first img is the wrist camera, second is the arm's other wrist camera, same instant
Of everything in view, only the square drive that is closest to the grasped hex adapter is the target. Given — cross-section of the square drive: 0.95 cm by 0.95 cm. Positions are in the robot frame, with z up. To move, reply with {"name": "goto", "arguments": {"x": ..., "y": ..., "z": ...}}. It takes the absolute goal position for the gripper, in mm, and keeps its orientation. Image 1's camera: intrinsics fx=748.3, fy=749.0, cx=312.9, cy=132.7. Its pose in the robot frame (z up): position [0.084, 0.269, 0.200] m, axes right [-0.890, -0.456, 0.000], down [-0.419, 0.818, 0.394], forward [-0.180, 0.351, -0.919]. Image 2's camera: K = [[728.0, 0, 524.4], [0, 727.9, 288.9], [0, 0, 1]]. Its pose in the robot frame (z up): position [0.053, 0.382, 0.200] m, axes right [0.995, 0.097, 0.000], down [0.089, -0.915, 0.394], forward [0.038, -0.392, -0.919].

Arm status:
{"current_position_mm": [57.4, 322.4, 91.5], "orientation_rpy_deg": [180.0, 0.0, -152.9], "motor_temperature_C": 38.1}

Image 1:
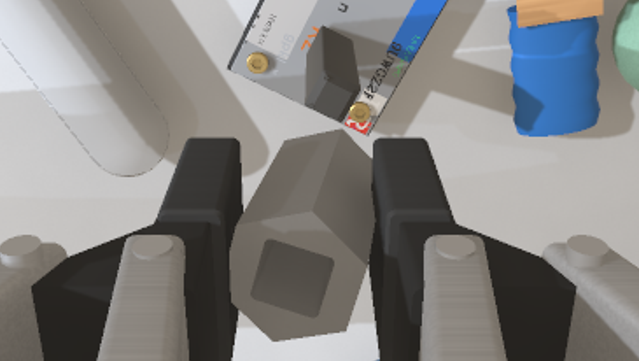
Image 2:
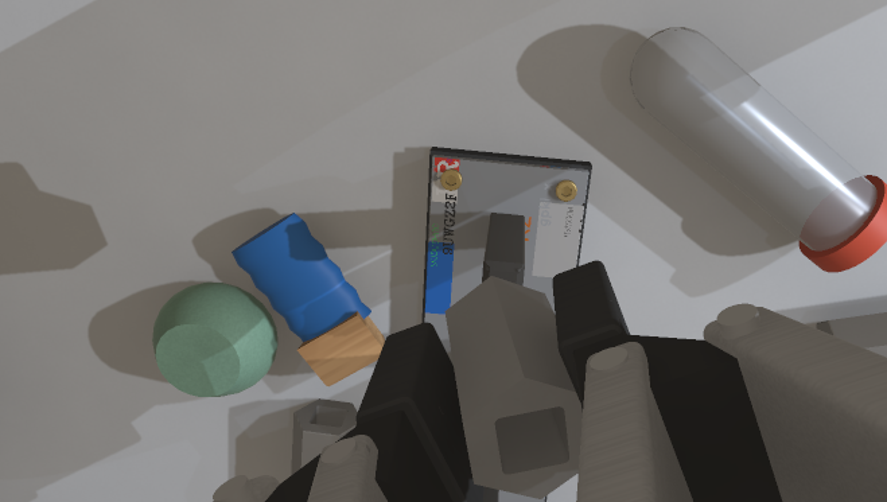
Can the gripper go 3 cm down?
{"name": "goto", "arguments": {"x": 57.4, "y": 322.4, "z": 61.5}}
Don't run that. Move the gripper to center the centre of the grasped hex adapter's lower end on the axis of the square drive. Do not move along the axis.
{"name": "goto", "arguments": {"x": 57.5, "y": 317.9, "z": 91.5}}
